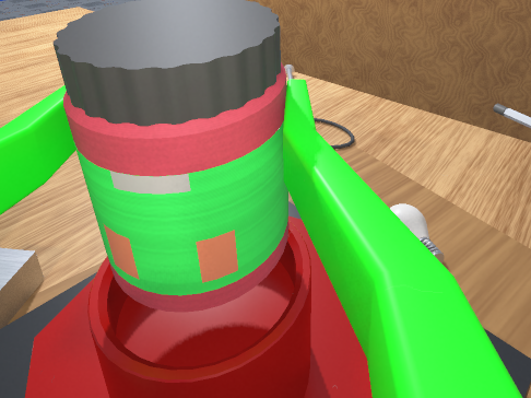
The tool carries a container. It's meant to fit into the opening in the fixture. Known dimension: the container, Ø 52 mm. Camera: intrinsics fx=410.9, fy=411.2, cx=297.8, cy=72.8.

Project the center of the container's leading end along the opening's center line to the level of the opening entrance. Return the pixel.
(205, 255)
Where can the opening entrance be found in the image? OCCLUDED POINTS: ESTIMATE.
(205, 267)
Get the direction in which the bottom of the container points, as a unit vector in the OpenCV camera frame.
[0.00, 0.90, 0.44]
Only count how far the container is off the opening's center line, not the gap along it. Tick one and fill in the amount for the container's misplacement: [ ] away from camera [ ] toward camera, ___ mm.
Away from camera, 4.6 mm
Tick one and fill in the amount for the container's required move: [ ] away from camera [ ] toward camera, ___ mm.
Toward camera, 4.6 mm
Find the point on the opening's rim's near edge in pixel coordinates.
(215, 356)
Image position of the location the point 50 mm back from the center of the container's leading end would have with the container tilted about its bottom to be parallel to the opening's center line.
(185, 84)
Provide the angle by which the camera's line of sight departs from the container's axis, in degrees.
44 deg
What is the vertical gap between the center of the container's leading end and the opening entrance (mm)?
8.4 mm
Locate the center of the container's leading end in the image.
(203, 234)
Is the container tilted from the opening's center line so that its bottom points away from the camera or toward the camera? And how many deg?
away, 4 deg
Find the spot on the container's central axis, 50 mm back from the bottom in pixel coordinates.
(183, 90)
